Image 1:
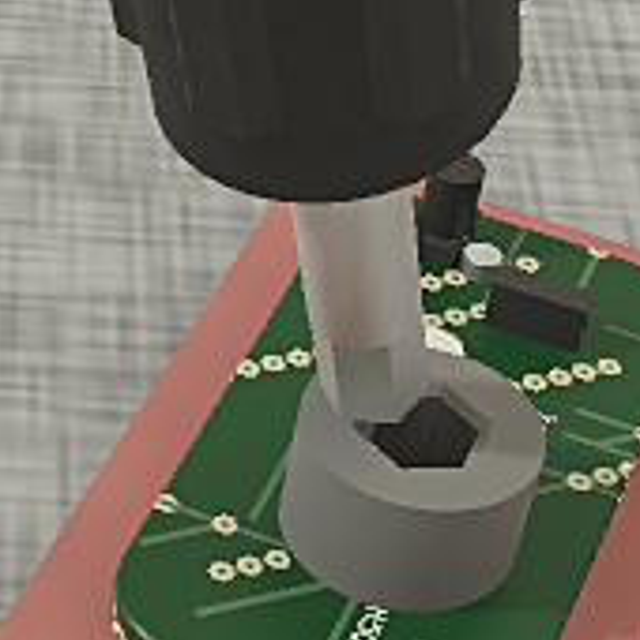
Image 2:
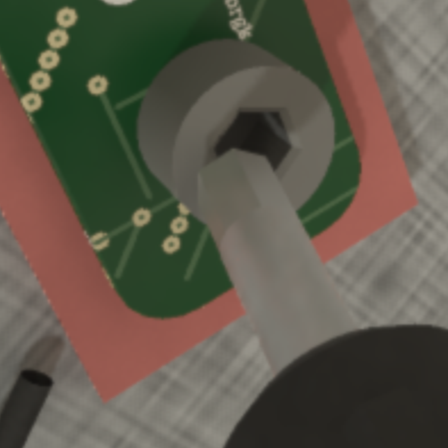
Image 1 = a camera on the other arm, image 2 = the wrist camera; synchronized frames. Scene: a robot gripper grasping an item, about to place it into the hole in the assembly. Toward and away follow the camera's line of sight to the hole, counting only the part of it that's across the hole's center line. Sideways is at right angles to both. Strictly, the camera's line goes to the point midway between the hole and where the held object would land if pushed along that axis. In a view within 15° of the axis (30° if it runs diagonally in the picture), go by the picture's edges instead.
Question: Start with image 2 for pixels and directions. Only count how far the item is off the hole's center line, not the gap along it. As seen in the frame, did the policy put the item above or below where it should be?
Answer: Below

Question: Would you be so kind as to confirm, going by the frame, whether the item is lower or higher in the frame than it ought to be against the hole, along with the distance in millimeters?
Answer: Lower, 3.9 mm

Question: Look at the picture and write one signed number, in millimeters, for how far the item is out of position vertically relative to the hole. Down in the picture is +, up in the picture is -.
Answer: +3.9 mm

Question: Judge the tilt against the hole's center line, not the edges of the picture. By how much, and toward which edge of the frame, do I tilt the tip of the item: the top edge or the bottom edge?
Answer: 15° toward the bottom edge

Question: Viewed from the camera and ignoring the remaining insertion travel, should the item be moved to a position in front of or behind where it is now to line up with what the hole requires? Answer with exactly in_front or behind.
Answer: behind

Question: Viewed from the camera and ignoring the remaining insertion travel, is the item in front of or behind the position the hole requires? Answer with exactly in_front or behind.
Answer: in_front

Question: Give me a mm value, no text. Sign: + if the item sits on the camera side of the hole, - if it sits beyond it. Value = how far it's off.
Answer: 1.5

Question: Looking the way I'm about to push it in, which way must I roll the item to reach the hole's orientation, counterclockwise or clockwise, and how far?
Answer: Counterclockwise, 16°.
